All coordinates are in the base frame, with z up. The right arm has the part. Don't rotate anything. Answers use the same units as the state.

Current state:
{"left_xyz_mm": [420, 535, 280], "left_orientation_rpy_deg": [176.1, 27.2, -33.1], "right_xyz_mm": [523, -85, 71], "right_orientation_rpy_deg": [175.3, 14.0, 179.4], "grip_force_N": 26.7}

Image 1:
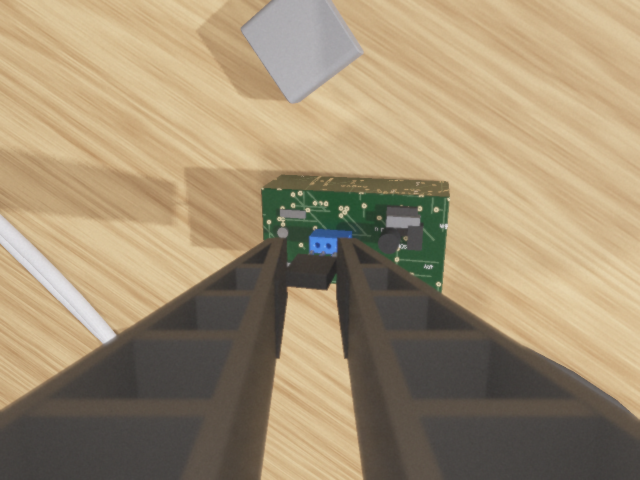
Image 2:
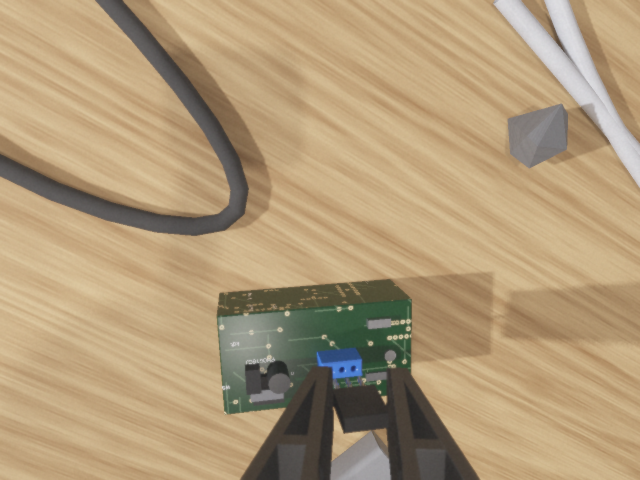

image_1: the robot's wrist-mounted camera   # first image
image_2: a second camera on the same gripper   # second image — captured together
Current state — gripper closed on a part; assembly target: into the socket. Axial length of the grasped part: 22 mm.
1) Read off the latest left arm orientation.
[176.1, 27.2, -33.1]
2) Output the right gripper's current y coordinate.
-85 mm
